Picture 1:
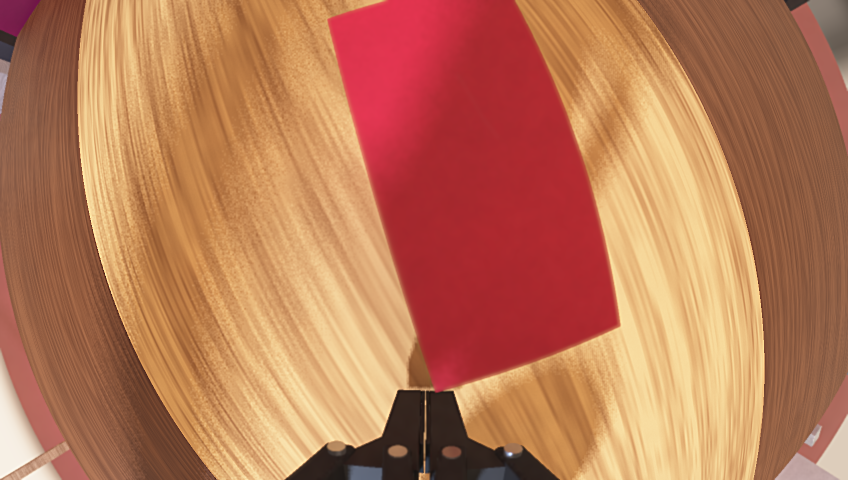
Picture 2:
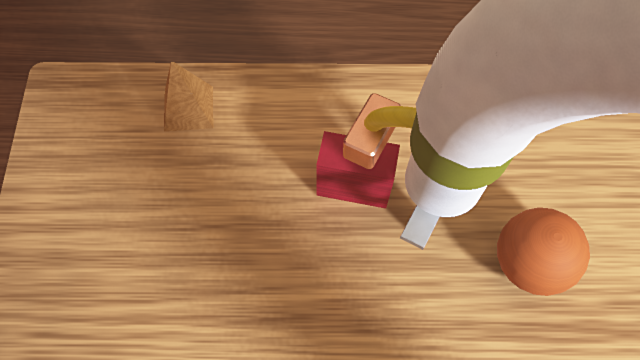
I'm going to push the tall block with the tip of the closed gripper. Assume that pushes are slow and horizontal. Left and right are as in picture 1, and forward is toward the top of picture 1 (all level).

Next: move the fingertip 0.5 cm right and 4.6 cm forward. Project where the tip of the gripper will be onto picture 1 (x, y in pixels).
(442, 278)

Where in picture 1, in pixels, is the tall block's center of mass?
(459, 187)

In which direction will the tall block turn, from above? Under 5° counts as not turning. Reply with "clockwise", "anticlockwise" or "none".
none

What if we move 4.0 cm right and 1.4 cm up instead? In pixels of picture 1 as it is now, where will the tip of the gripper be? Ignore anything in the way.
(547, 417)

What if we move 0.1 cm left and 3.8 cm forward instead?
(421, 301)

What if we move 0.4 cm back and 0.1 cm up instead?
(425, 414)

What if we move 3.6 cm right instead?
(524, 399)
